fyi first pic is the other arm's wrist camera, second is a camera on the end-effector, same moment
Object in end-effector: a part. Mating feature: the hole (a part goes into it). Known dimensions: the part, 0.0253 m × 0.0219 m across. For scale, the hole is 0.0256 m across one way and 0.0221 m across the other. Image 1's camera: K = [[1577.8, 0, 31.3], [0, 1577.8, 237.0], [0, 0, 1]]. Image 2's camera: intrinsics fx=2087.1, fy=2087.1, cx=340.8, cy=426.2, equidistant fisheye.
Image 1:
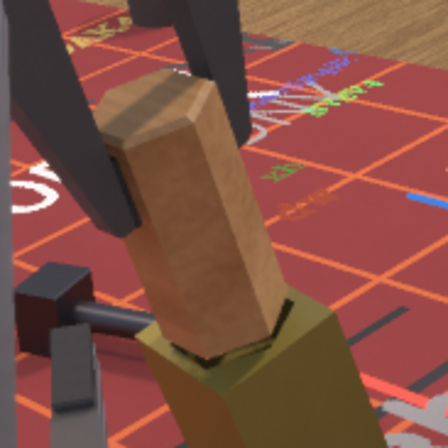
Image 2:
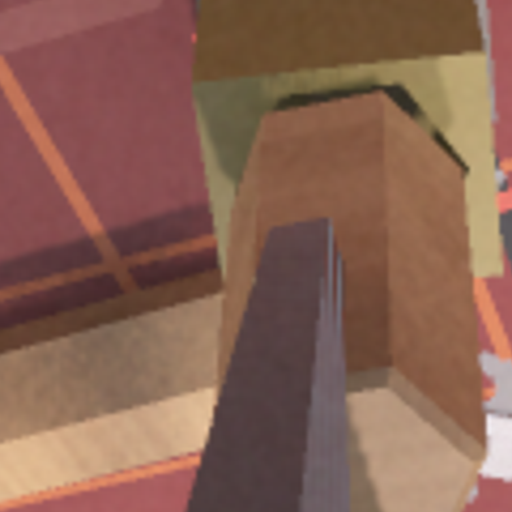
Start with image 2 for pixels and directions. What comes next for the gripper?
Swing the part's back end 2 deg closer to the camera, pivoting on its tip. Roll it 6 deg clockwise, as seen from its back end. Shift the part 1 mm right and 1 mm farther from the camera. Then slide it straight in.
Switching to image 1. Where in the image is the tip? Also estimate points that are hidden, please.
(227, 319)
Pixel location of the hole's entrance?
(231, 324)
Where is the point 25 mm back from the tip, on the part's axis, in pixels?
(188, 216)
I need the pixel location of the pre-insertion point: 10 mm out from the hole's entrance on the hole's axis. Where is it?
(214, 284)
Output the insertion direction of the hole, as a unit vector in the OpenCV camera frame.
[0.39, 0.77, 0.50]
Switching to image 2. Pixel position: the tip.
(345, 184)
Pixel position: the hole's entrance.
(351, 181)
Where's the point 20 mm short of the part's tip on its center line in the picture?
(346, 290)
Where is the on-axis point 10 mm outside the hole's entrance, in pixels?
(354, 228)
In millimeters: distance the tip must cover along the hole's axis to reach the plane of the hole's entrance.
2 mm
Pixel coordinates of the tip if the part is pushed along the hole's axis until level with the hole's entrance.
(345, 176)
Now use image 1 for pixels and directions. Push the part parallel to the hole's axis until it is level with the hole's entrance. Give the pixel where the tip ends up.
(230, 327)
